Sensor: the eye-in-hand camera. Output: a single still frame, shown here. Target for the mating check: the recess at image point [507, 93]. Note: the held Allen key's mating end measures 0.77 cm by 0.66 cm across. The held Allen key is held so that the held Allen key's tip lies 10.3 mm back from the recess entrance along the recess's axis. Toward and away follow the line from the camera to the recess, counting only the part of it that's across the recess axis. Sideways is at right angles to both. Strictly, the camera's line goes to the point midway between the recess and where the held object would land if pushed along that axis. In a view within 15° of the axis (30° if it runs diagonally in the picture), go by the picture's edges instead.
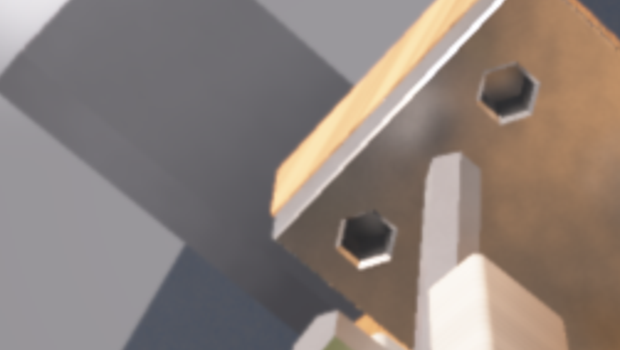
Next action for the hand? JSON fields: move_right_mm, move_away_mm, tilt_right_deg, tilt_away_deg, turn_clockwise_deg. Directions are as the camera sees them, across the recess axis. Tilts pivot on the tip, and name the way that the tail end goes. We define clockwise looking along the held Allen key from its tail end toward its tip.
{"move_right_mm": 11.0, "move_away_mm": -5.1, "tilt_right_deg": 10, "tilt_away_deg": -11, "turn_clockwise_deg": -1}
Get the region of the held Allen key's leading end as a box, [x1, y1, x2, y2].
[430, 154, 475, 191]
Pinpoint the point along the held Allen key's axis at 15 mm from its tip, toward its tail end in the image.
(450, 235)
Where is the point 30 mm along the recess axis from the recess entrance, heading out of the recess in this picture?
(538, 156)
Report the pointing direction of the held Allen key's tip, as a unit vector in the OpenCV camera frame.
[0.07, -0.52, 0.85]
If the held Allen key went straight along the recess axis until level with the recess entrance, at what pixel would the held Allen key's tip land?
(447, 150)
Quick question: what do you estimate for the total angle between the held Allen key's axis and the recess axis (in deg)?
15
